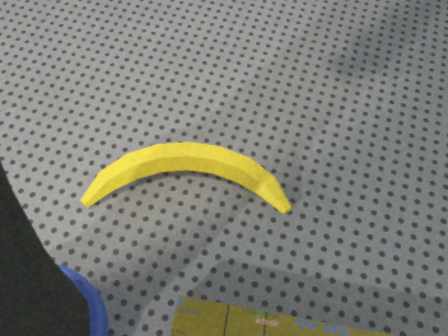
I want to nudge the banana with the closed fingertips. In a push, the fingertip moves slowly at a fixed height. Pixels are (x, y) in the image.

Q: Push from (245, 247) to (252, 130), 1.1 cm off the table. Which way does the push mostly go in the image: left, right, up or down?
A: up

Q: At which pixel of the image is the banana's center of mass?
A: (187, 167)

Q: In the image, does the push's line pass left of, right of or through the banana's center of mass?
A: Right of it

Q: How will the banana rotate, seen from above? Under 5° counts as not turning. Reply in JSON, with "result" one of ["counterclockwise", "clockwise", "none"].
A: {"result": "counterclockwise"}
